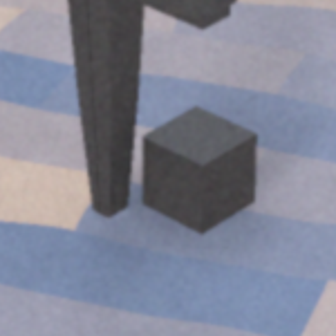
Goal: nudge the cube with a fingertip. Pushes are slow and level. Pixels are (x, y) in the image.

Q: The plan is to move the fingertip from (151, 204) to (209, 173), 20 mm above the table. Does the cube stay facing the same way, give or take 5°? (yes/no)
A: no
